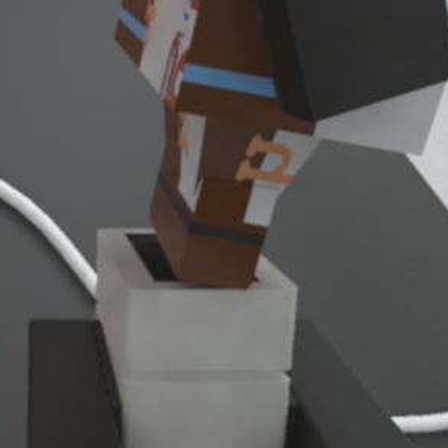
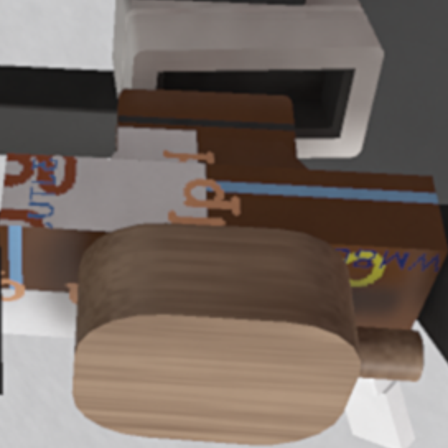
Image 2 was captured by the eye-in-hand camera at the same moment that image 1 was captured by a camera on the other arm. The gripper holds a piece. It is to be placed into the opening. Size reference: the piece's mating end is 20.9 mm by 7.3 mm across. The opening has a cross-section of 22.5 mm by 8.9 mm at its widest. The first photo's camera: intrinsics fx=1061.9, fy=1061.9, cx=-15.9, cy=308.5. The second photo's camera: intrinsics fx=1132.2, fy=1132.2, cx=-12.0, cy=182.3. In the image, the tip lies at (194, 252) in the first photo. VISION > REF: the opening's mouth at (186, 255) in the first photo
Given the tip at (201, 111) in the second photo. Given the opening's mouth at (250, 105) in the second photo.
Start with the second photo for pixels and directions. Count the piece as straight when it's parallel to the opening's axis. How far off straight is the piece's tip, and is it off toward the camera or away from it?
8°, toward the camera
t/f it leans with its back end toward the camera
false
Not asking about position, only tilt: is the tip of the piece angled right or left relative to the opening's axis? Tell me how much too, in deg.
right, 9°
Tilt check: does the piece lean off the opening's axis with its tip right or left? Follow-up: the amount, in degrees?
right, 9°
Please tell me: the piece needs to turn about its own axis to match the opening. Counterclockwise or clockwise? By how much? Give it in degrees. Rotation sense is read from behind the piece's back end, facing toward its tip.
0°
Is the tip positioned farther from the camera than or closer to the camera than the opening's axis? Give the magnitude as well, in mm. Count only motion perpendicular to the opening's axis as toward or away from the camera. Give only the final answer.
closer, 3 mm
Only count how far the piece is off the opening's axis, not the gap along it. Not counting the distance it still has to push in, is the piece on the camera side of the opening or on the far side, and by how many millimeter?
On the camera side, 3 mm.
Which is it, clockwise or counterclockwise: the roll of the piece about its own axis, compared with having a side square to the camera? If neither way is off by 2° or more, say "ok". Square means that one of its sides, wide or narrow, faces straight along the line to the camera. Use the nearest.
clockwise
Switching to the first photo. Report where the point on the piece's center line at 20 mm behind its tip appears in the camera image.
(243, 65)
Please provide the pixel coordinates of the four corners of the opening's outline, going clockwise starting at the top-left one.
(133, 234), (205, 234), (249, 279), (162, 279)
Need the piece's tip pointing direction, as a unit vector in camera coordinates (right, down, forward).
[-0.18, 0.92, 0.36]
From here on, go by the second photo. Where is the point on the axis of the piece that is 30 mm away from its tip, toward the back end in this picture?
(208, 310)
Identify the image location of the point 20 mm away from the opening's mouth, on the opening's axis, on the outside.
(282, 208)
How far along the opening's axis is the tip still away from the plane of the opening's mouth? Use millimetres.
2 mm
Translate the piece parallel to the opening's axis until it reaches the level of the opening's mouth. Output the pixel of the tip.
(199, 103)
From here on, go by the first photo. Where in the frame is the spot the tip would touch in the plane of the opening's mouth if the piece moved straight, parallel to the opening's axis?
(193, 268)
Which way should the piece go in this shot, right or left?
It should go left.
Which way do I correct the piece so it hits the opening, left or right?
left
